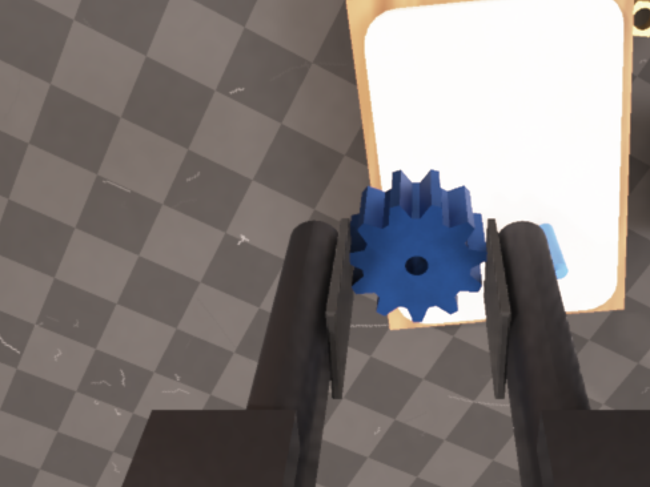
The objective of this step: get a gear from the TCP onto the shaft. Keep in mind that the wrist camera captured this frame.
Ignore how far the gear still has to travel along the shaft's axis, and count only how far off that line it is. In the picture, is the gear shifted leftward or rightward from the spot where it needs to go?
It's shifted leftward.
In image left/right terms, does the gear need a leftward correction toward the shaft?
No
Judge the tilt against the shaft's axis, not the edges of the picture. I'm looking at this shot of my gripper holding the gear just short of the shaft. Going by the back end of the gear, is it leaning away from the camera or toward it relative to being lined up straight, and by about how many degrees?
Away from the camera, 3°
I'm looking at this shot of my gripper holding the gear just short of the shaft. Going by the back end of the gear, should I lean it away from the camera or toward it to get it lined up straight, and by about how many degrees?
Toward the camera, 3°
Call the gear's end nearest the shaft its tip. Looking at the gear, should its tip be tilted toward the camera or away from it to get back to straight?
away
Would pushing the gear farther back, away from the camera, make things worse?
No
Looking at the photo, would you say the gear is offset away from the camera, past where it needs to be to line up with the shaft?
No
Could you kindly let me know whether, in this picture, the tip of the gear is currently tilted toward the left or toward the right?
The tip is tilted toward the right.
